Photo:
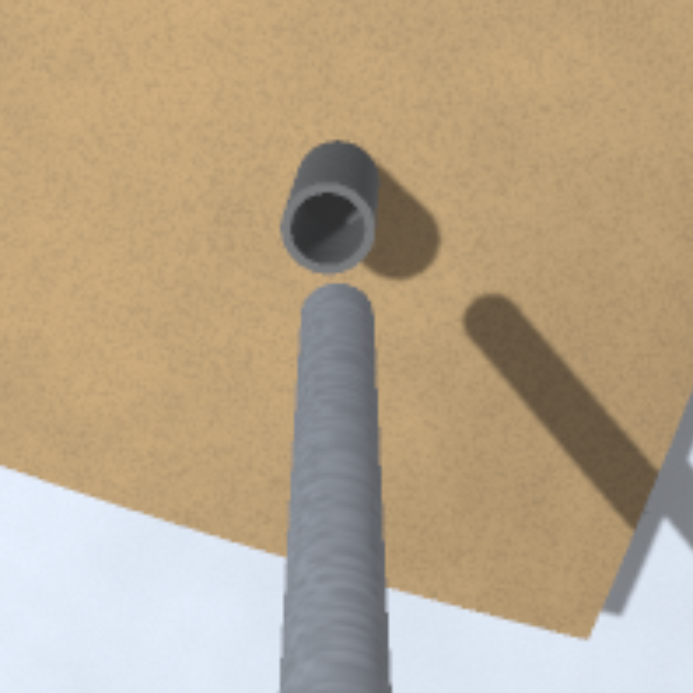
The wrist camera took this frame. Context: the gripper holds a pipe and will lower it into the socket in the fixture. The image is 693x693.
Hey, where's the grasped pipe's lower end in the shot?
[337, 316]
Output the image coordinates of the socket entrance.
[327, 229]
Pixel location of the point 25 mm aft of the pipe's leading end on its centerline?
[336, 434]
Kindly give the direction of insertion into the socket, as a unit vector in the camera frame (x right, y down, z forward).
[0.00, -0.15, 0.99]
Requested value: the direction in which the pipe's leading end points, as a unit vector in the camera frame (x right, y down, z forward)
[-0.04, -0.28, 0.96]
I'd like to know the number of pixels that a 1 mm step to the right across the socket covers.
7.9
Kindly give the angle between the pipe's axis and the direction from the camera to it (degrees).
26
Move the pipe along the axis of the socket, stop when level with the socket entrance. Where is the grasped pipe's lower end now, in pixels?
[348, 239]
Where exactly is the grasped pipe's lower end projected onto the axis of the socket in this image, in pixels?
[312, 304]
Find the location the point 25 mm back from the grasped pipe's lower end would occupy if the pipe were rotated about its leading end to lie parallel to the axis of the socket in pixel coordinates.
[324, 402]
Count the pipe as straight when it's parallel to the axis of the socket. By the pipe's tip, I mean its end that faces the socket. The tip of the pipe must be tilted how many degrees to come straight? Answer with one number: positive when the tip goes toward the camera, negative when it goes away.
-7°
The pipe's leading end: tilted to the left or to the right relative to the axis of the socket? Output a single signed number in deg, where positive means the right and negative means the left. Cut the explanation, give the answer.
-4
